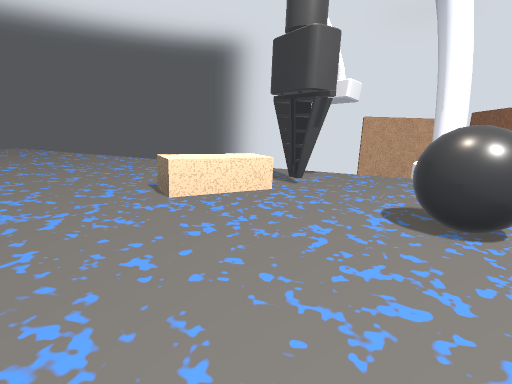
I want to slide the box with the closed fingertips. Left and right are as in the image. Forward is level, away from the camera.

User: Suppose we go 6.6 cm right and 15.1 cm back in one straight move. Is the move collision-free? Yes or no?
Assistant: No
